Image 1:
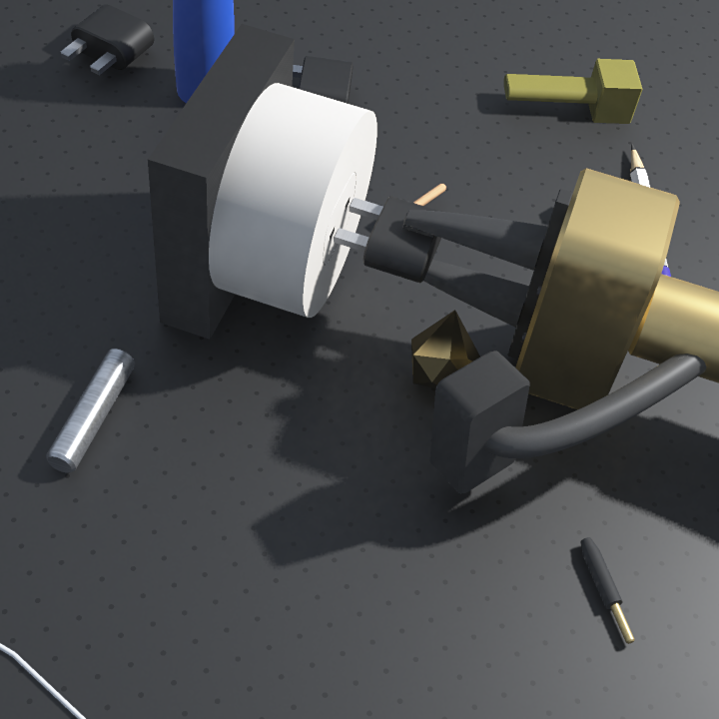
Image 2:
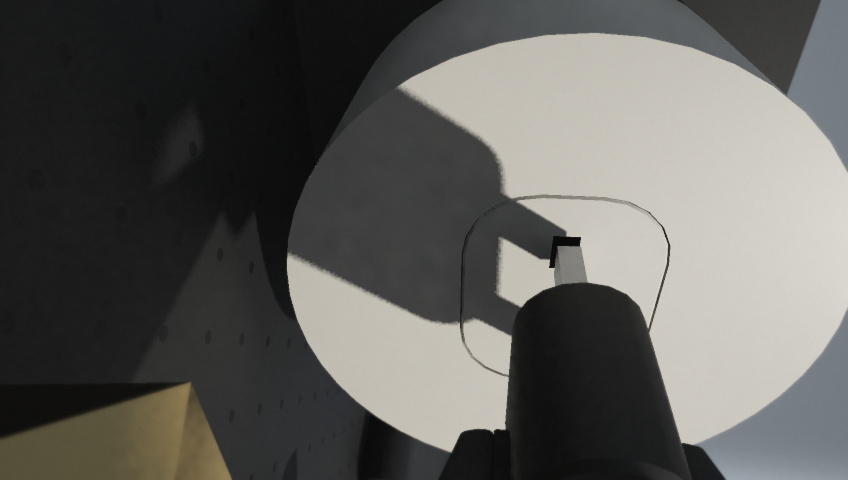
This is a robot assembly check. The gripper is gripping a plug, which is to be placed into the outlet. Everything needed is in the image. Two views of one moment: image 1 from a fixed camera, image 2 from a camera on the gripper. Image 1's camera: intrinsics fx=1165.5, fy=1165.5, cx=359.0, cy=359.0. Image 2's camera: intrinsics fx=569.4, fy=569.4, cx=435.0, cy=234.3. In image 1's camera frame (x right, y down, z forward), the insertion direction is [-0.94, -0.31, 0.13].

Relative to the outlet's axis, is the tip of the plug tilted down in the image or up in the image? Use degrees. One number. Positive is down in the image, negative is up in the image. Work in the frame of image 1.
0
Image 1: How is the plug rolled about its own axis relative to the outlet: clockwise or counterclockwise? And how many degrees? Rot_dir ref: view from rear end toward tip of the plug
Counterclockwise, 1°
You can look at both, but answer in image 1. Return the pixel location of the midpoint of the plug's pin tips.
(343, 219)
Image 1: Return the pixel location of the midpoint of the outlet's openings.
(339, 218)
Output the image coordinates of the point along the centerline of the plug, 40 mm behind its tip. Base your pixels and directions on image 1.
(421, 244)
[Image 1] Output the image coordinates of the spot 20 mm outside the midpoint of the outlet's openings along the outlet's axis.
(378, 231)
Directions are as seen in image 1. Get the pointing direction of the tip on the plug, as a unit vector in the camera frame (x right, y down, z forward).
[-0.94, -0.31, 0.13]
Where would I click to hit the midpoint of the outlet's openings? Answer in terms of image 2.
(557, 299)
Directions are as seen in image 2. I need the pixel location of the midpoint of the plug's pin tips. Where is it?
(560, 306)
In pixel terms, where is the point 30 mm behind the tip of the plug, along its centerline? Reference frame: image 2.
(577, 447)
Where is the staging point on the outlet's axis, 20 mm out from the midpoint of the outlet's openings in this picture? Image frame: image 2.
(567, 382)
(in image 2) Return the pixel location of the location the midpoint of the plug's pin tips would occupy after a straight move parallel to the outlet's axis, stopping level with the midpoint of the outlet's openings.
(559, 299)
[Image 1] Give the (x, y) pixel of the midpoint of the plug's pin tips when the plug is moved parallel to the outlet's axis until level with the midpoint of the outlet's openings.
(339, 218)
